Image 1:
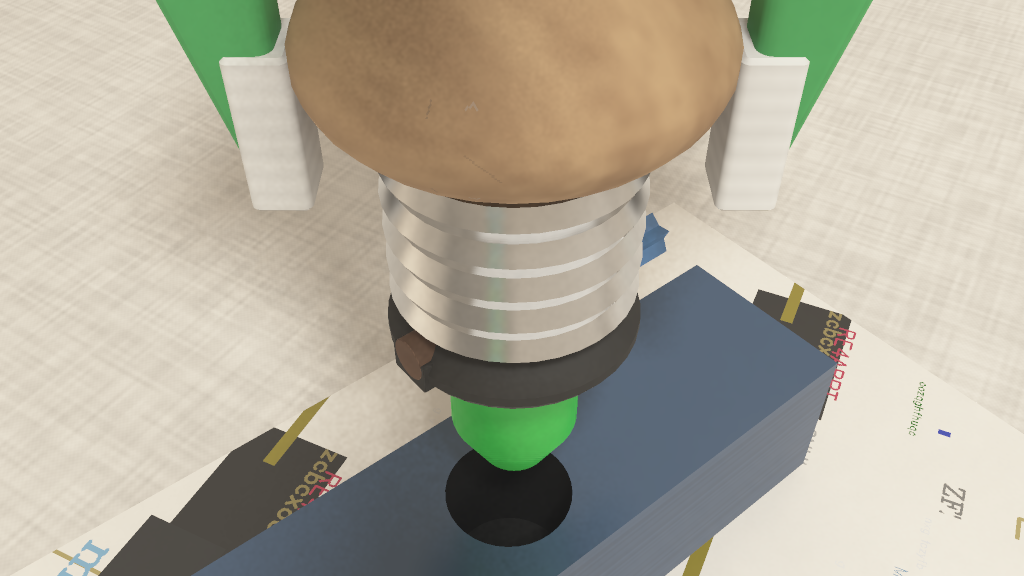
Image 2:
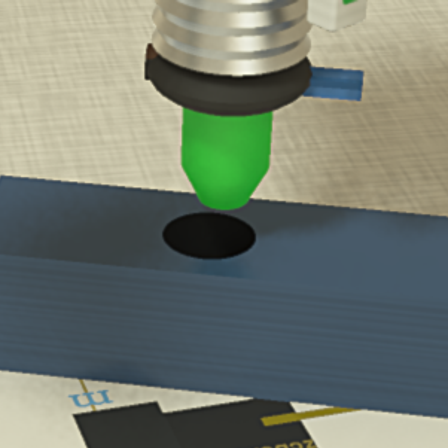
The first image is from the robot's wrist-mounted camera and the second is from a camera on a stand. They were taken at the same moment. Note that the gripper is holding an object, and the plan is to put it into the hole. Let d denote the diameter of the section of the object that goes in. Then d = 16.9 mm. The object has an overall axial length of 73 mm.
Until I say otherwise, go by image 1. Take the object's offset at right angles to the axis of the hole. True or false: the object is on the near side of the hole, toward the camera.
False
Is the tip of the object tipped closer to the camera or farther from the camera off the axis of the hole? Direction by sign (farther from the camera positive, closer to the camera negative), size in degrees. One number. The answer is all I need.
0
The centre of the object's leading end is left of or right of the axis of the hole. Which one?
right
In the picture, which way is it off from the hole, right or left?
right
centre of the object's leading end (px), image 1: (514, 442)
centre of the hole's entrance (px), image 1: (508, 490)
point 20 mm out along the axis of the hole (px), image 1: (508, 400)
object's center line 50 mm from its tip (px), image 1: (514, 146)
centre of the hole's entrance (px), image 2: (209, 235)
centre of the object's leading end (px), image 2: (223, 197)
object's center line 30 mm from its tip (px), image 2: (230, 53)
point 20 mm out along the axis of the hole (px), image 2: (213, 143)
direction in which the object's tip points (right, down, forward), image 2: [-0.01, 0.83, 0.56]
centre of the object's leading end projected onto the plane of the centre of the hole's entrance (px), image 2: (221, 232)
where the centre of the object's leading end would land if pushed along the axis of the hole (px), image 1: (514, 475)
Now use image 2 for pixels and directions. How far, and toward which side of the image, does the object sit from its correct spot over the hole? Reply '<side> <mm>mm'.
right 2.4mm
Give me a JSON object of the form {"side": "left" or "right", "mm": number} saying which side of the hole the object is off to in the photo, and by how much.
{"side": "right", "mm": 2.4}
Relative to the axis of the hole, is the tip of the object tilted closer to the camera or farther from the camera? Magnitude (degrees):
0°
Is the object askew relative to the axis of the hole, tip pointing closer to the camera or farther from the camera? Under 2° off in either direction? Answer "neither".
neither
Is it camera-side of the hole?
No.
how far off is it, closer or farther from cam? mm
farther, 1.3 mm
